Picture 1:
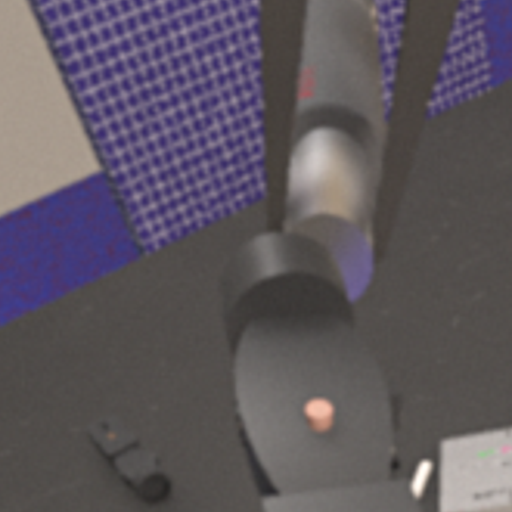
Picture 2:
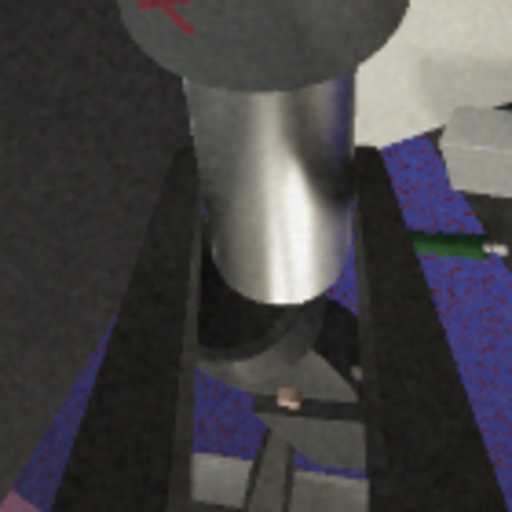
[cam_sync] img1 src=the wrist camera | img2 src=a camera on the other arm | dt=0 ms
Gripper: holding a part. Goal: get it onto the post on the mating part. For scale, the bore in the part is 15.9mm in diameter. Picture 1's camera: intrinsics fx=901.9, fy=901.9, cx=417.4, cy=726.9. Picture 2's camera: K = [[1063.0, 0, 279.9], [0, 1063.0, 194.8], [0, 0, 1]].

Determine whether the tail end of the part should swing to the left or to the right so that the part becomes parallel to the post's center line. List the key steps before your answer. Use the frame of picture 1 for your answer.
Leading end at (282, 291)
30 mm back along its center line: (316, 429)
If it were straight, that would be at (271, 395)
The difference has a component of 46.9 px to the right
At about 7.54 px/mm, that's 46.9 / 7.54 = 6.2 mm
Its tail end leans asin(6.2 / 30) = 12° that way, so its leading end points to the left
So: left
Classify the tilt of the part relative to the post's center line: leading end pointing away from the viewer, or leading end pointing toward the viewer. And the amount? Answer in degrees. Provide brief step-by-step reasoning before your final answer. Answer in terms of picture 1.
Leading end at (282, 291)
30 mm back along its center line: (316, 429)
If it were straight, that would be at (271, 395)
The difference has a component of 32.8 px away from the viewer
At about 6.71 px/mm, that's 32.8 / 6.71 = 4.9 mm
Its tail end leans asin(4.9 / 30) = 9° that way, so its leading end points toward the viewer
So: toward, 9 degrees
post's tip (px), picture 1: (326, 262)
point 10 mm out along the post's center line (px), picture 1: (325, 290)
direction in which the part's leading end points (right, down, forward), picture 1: [-0.23, -0.86, 0.46]
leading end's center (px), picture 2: (227, 282)
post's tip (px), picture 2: (281, 242)
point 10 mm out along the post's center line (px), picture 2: (284, 288)
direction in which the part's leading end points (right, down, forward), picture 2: [-0.25, -0.40, -0.88]
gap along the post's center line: 10.4 mm
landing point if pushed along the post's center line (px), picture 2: (220, 234)
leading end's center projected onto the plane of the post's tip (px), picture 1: (285, 261)
